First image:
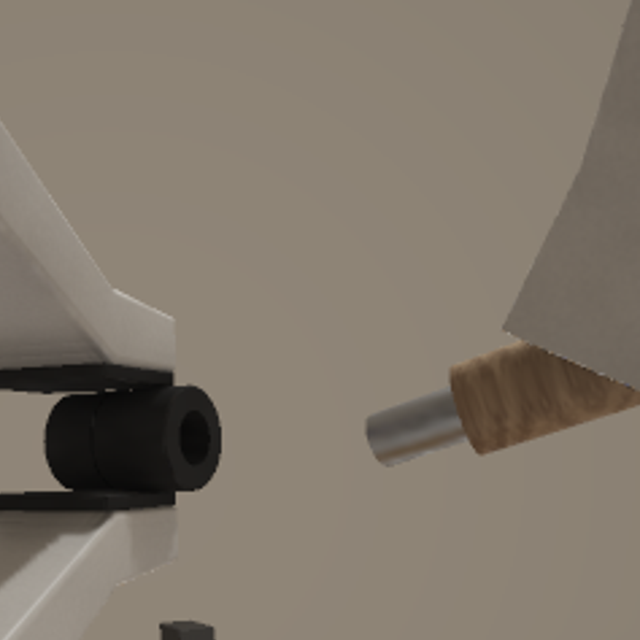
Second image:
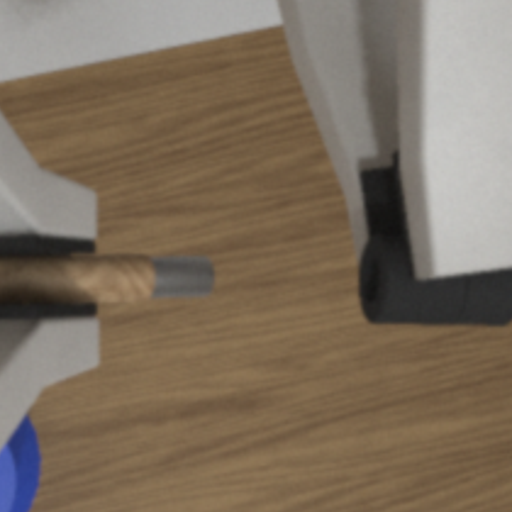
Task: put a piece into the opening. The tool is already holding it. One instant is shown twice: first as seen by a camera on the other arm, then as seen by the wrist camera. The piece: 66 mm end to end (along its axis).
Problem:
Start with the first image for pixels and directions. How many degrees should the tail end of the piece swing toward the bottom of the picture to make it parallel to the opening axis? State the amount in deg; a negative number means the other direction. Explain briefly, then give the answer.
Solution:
Tip at (377, 441)
20 mm back along its center line: (524, 390)
If it were straight, that would be at (530, 436)
The difference has a component of 45.9 px toward the top of the picture
At about 8.05 px/mm, that's 45.9 / 8.05 = 5.7 mm
Its tail end leans asin(5.7 / 20) = 17° that way, so its tip points toward the bottom of the picture
Answer: 17
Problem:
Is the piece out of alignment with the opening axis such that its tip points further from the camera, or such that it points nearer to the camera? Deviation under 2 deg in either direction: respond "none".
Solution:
Nearer
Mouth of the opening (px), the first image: (195, 438)
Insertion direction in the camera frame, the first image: [-0.79, 0.02, 0.61]
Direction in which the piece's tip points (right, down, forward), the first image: [-0.78, 0.30, 0.55]
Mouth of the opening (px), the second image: (371, 279)
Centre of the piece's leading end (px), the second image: (205, 276)
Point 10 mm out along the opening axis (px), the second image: (315, 278)
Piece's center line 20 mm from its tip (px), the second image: (102, 278)
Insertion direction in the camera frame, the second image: [1.00, 0.02, -0.03]
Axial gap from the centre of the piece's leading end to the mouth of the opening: 29.5 mm
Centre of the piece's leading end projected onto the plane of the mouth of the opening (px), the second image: (368, 279)
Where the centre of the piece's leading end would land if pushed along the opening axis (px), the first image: (194, 447)
